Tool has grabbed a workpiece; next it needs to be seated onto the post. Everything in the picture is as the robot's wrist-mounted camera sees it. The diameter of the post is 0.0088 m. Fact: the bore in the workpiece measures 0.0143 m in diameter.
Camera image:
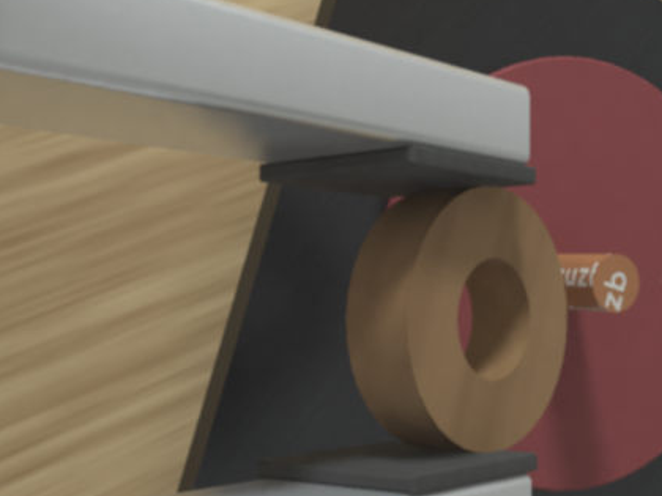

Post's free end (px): [616, 283]
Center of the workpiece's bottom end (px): [435, 318]
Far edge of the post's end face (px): [639, 284]
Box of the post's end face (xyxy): [592, 254, 639, 311]
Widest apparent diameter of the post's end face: 58 px
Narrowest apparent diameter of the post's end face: 46 px
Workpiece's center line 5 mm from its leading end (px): [468, 318]
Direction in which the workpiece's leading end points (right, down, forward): [-0.86, 0.01, 0.51]
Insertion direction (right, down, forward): [-0.59, -0.02, 0.80]
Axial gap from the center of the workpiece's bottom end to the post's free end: 13.4 mm
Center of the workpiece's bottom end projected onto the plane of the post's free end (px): [387, 313]
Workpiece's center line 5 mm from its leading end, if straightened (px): [455, 320]
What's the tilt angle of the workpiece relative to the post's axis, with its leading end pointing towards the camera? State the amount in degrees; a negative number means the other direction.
23
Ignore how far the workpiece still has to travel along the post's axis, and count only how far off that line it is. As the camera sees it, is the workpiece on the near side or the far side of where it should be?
the near side
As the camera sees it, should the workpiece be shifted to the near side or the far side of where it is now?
the far side
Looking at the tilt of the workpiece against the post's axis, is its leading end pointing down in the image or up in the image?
Down
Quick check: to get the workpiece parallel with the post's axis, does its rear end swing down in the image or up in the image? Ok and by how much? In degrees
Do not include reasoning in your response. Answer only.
Down, 3°
